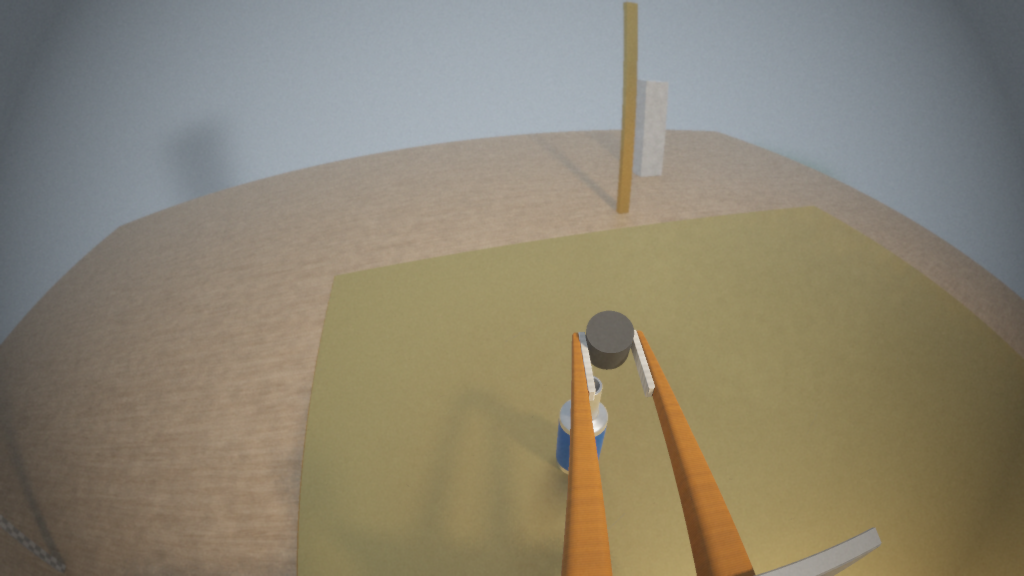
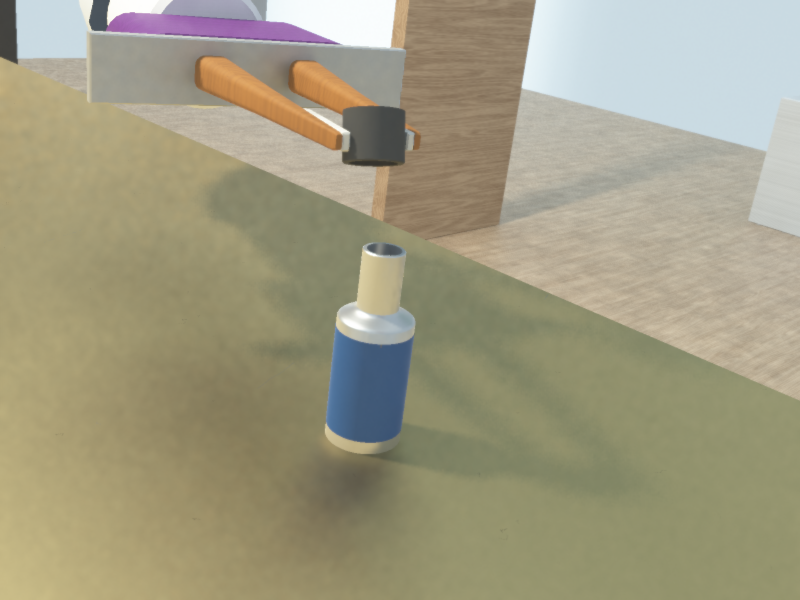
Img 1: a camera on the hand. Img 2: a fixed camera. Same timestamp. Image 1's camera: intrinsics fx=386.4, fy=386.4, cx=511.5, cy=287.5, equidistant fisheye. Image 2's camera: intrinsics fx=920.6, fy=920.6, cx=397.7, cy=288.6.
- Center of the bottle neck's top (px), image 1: (588, 385)
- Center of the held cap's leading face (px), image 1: (606, 349)
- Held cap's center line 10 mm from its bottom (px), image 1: (609, 337)
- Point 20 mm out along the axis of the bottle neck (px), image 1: (592, 351)
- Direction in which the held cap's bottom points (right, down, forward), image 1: [0.12, 0.59, 0.80]
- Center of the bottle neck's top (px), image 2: (384, 249)
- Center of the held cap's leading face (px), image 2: (373, 163)
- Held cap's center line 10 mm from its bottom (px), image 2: (373, 127)
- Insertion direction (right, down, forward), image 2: [-0.12, 0.92, 0.37]
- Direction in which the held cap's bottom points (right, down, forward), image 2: [-0.01, 1.00, 0.02]
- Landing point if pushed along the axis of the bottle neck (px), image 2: (364, 245)
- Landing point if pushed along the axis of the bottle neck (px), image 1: (599, 391)
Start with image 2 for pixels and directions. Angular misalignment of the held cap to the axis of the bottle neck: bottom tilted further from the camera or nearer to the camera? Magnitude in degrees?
Nearer, 20 degrees
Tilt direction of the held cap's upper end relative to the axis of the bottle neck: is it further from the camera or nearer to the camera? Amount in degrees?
Further, 20 degrees
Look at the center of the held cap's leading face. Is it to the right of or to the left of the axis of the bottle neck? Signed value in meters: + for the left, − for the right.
0.006
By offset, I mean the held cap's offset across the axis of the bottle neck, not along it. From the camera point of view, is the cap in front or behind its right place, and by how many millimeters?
Behind, 1 mm
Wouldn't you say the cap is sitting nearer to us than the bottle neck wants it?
No
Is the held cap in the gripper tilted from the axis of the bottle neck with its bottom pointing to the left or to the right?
Right
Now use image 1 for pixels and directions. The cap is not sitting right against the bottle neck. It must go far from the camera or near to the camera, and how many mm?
Far from the camera, by 3 mm.
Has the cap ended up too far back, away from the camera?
No
